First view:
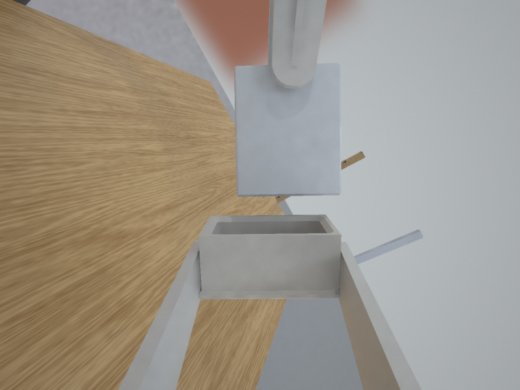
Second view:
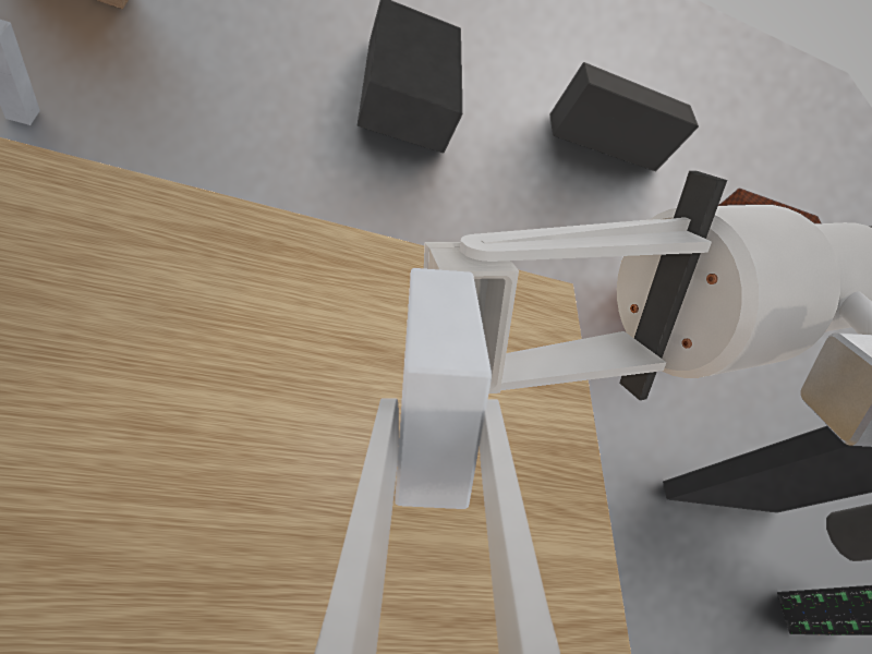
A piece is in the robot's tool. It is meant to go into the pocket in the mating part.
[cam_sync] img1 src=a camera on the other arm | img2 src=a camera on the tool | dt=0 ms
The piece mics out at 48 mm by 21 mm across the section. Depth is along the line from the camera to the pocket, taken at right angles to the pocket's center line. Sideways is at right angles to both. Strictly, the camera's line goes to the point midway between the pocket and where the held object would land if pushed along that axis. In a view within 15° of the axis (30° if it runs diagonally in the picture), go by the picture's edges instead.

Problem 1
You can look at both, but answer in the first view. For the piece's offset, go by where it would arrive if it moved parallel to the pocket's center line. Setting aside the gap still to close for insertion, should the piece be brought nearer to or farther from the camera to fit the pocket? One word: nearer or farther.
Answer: nearer
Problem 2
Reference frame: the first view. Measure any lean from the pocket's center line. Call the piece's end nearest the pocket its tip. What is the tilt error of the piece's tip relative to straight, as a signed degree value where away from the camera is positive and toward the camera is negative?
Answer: -10°
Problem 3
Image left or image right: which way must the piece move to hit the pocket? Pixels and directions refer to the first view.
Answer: Image left
